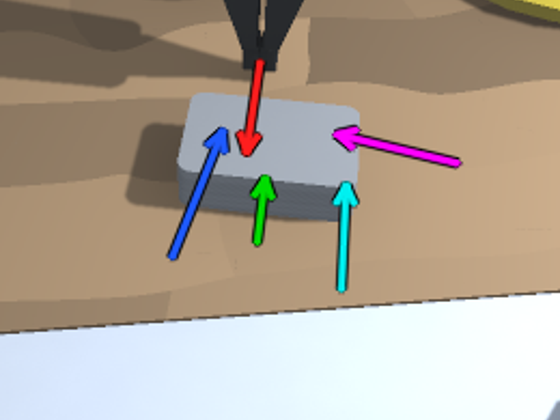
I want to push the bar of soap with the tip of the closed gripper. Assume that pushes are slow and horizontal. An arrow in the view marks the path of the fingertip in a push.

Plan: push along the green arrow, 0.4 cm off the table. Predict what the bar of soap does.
It slides along with almost no turn.
